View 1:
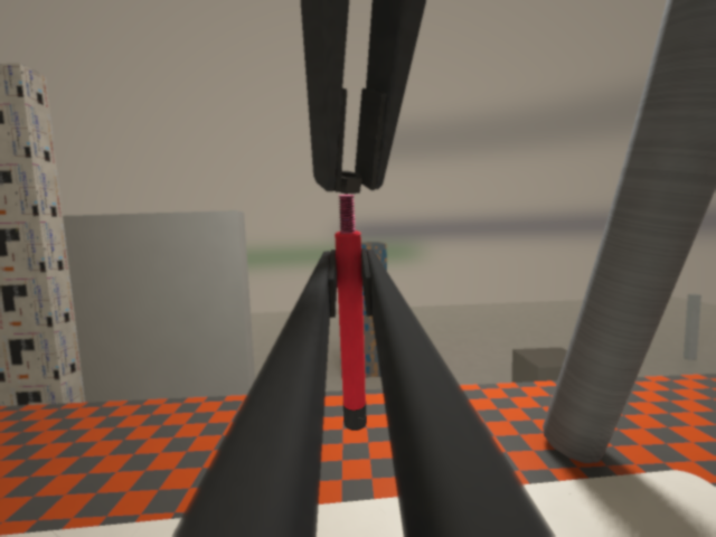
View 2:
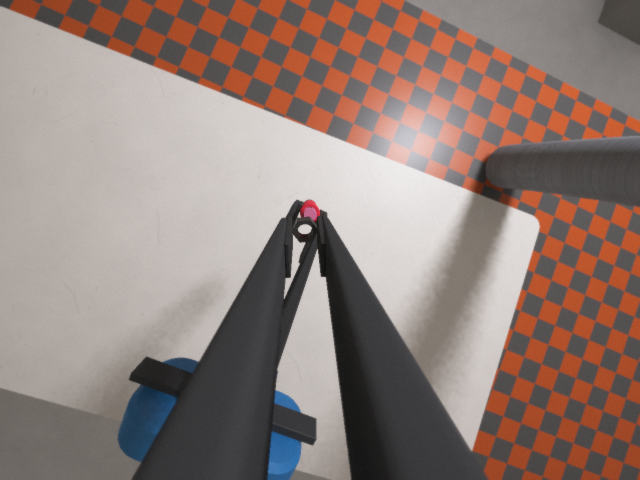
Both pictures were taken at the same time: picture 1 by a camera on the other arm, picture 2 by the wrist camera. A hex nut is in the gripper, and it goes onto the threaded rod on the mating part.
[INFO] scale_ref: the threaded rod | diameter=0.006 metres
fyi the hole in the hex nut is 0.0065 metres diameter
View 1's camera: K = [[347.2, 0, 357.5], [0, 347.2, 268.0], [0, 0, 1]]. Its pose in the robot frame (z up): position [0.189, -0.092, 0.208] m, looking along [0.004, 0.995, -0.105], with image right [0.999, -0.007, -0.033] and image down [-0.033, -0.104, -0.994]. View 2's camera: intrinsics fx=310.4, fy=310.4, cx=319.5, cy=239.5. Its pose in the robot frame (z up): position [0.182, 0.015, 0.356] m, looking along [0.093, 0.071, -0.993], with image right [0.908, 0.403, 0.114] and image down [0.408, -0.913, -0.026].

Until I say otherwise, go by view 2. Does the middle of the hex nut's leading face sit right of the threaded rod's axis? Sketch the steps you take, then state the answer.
Leading end at (304, 227), threaded rod at (310, 214)
Gap along the axis ≈ 2.3 mm
Pushed straight on, it lands at (304, 226)
Its miss has a component of 5.3 px left
Scale that way ≈ 2.28 px/mm
Offset = 5.3 / 2.28 = 2.3 mm
Answer: no
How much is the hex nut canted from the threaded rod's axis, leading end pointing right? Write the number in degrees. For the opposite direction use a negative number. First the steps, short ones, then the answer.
Leading end at (304, 227)
10 mm back along its center line: (305, 236)
If it were straight, that would be at (304, 229)
The difference has a component of 1.0 px right
At about 2.49 px/mm, that's 1.0 / 2.49 = 0.4 mm
Its rear end leans asin(0.4 / 10) = 2° that way, so its leading end points left
Answer: -2
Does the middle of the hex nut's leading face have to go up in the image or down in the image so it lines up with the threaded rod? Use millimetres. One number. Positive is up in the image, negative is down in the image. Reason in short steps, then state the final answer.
Leading end at (304, 227), threaded rod at (310, 214)
Gap along the axis ≈ 2.3 mm
Pushed straight on, it lands at (304, 226)
Its miss has a component of 11.9 px down in the image
Scale that way ≈ 2.28 px/mm
Offset = 11.9 / 2.28 = 5.2 mm
Answer: 5.2
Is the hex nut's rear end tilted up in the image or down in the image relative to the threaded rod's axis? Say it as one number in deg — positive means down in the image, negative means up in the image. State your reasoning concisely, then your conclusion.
Leading end at (304, 227)
10 mm back along its center line: (305, 236)
If it were straight, that would be at (304, 229)
The difference has a component of 6.4 px down in the image
At about 2.47 px/mm, that's 6.4 / 2.47 = 2.6 mm
Its rear end leans asin(2.6 / 10) = 15° that way, so its leading end points up in the image
Answer: 15
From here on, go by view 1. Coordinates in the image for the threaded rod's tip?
(346, 195)
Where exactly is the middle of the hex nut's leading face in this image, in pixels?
(345, 189)
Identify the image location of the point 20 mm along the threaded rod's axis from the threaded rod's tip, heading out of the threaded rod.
(343, 134)
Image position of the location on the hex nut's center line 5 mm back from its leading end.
(347, 174)
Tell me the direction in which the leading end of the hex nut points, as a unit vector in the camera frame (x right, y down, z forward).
[-0.12, 0.86, 0.49]
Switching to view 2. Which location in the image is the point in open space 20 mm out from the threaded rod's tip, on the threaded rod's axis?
(310, 218)
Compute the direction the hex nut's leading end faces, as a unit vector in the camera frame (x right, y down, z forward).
[-0.07, -0.40, 0.91]
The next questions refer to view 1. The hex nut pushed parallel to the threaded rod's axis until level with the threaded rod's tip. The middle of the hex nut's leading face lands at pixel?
(346, 196)
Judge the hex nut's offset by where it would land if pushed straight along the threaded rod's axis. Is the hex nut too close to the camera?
Yes.
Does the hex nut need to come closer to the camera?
No.
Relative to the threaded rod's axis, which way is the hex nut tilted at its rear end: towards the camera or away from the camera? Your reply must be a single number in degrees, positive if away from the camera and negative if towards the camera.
-13
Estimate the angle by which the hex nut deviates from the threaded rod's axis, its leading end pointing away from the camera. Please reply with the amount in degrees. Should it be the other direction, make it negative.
13
